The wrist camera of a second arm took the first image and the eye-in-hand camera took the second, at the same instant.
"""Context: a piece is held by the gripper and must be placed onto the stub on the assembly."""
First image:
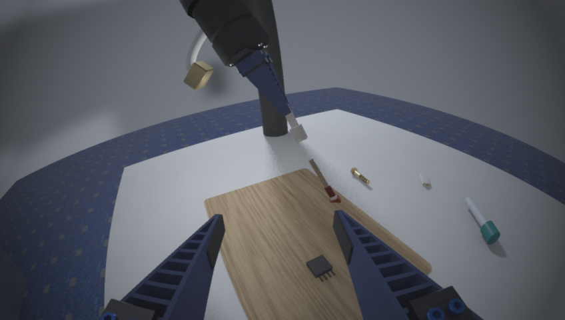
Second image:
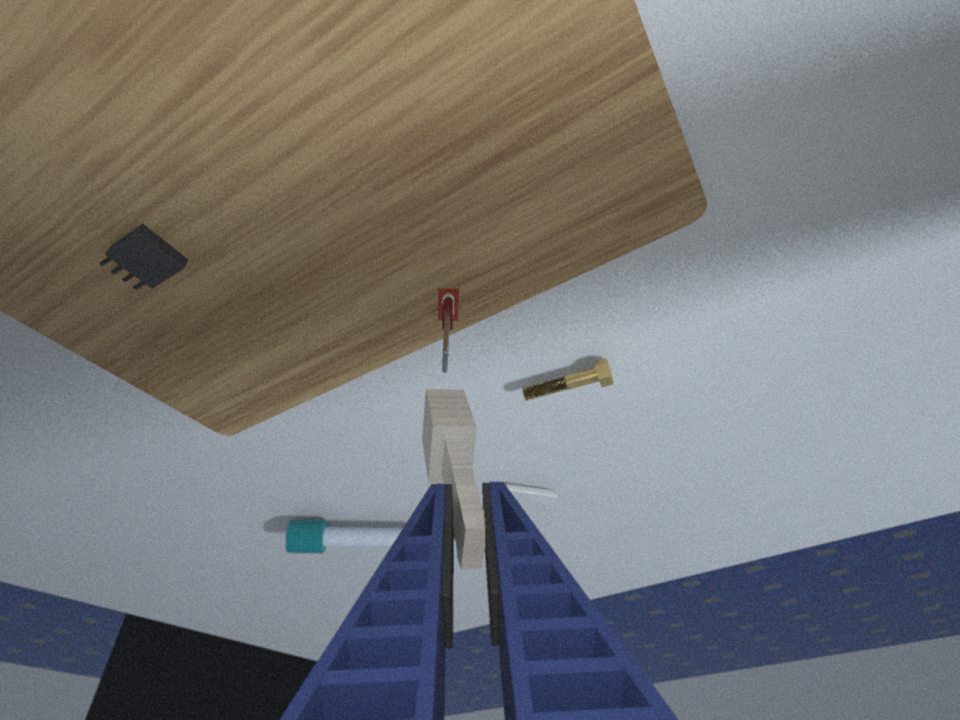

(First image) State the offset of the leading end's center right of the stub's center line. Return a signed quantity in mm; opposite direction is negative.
4
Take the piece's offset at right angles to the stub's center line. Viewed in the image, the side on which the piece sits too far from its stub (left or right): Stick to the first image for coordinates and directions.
Right
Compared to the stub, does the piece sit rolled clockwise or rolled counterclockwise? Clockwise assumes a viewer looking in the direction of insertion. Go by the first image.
Clockwise
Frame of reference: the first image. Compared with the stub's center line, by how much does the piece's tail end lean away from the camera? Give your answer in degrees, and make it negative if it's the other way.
7
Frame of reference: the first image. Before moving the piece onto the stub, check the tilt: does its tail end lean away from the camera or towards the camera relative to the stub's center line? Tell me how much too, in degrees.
7° away
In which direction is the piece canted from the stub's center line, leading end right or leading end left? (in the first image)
Left
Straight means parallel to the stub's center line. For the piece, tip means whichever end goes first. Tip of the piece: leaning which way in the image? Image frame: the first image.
Left
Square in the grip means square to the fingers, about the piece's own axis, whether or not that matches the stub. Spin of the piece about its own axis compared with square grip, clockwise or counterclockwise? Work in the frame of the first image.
Clockwise
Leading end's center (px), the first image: (302, 140)
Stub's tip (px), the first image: (310, 159)
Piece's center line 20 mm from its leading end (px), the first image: (295, 126)
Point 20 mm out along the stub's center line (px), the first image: (303, 147)
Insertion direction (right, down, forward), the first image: [0.53, 0.77, 0.34]
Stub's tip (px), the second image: (444, 362)
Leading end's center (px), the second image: (442, 415)
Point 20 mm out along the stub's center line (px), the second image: (443, 386)
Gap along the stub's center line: 30 mm
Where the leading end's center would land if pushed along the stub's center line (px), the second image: (445, 374)
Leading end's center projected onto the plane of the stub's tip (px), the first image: (313, 158)
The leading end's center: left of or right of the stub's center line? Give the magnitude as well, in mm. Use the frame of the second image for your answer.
0 mm
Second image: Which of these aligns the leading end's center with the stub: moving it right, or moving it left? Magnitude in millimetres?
0 mm
